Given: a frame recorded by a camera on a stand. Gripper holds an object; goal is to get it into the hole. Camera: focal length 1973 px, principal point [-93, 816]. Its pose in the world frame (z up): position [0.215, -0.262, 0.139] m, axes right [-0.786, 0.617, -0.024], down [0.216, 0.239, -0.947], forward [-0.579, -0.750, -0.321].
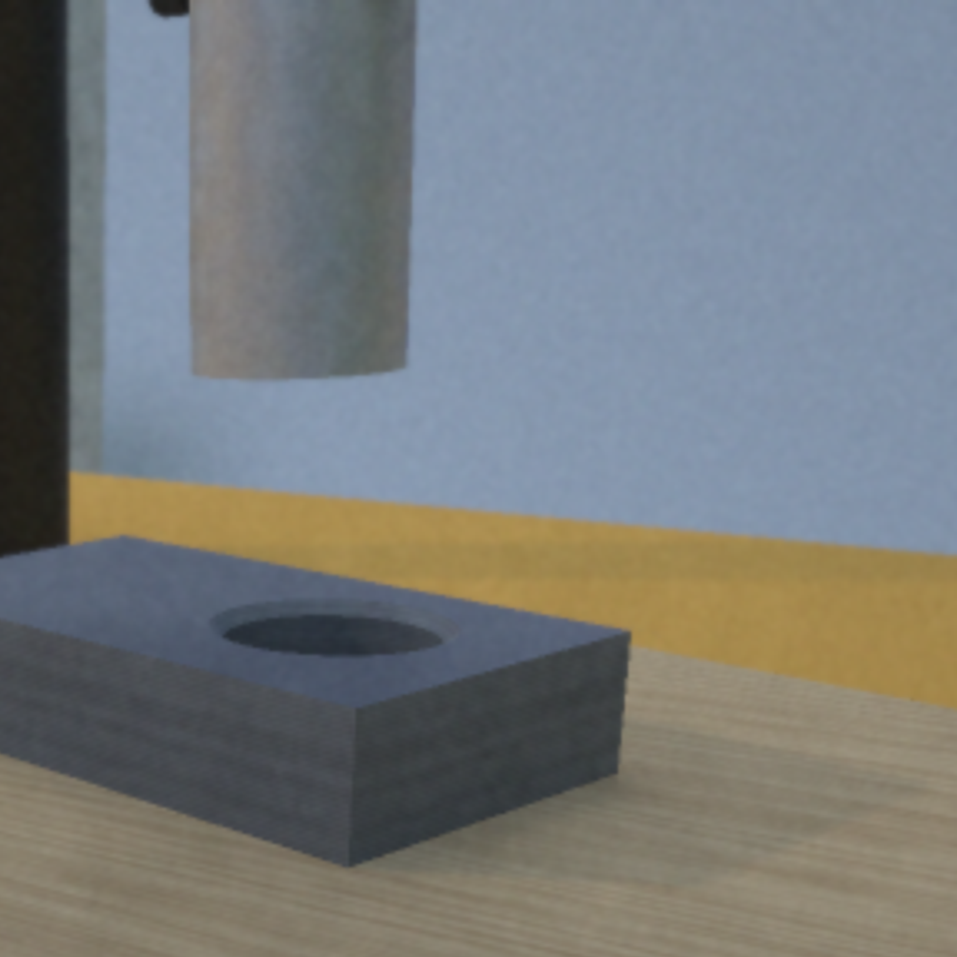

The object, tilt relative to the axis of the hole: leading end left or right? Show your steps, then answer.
Leading end at [297, 368]
30 mm back along its center line: [301, 63]
If it were straight, that would be at [309, 62]
The difference has a component of 8.7 px left
At about 10.19 px/mm, that's 8.7 / 10.19 = 0.9 mm
Its top leans asin(0.9 / 30) = 2° that way, so its leading end points right
So: Right

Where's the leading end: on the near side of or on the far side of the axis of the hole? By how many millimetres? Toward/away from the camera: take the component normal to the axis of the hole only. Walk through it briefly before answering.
Leading end at [297, 368], hole at [332, 625]
Gap along the axis ≈ 26.8 mm
Pushed straight in, it lands at [287, 619]
Its miss has a component of 5.1 px to the far side
Scale that way ≈ 2.11 px/mm
Offset = 5.1 / 2.11 = 2.4 mm
So: Far side, 2.4 mm

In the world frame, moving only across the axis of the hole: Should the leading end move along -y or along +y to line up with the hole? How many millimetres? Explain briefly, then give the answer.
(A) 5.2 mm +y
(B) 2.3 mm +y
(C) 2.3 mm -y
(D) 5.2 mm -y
Move right ≈ 4.8 mm, along [-0.65, 0.76, 0.00]
Move to the far side ≈ -2.4 mm, along [-0.76, -0.65, 0.00]
y: 4.8 × 0.76 + -2.4 × -0.65 = 5.2 mm
So: A

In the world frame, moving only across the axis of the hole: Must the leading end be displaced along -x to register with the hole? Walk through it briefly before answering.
Move right ≈ 4.8 mm, along [-0.65, 0.76, 0.00]
Move to the far side ≈ -2.4 mm, along [-0.76, -0.65, 0.00]
x: 4.8 × -0.65 + -2.4 × -0.76 = -1.3 mm
So: Yes

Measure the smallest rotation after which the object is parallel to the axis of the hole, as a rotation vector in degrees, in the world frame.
[-2, 0, 0]

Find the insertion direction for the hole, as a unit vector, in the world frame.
[0.00, 0.00, -1.00]

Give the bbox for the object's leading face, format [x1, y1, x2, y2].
[191, 358, 407, 379]

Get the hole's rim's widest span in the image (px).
222 px

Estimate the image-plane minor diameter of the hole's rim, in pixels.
50 px

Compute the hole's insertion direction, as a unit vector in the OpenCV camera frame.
[0.02, 0.95, 0.32]

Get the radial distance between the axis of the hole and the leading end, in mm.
5.4 mm
